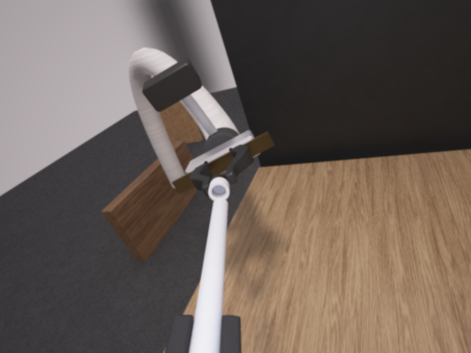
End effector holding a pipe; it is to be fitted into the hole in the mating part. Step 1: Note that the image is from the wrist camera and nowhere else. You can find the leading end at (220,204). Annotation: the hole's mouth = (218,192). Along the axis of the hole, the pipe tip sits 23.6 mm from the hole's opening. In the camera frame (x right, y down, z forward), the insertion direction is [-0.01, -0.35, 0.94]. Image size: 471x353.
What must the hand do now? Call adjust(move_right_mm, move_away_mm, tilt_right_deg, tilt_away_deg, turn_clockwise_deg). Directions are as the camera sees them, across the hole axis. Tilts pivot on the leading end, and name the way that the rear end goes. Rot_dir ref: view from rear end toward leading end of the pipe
adjust(-2.6, -0.8, 0, -1, 0)
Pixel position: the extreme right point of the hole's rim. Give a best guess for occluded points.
(226,193)
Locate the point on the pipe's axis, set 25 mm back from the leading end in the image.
(219,219)
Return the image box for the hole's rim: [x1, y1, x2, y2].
[211, 185, 226, 198]
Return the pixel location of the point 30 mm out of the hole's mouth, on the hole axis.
(217,206)
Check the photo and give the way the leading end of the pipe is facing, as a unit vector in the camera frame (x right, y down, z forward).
[-0.01, -0.38, 0.93]
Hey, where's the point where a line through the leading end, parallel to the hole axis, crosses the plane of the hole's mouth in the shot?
(221,193)
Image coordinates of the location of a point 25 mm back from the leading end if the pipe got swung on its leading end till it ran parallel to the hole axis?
(219,218)
